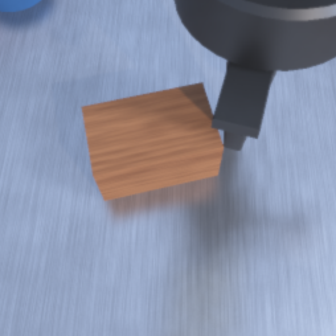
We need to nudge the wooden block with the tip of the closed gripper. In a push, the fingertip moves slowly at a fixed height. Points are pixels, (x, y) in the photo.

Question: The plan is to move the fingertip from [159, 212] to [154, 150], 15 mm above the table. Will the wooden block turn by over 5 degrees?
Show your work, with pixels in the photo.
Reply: In the photo, it goes mostly up.
The center of mass is at [152, 142]. Projected to the push's height, it's at [153, 146].
The push's line passes through the center of mass.
Pushing up, through the center of mass, slides it with almost no turn.
Answer: No.
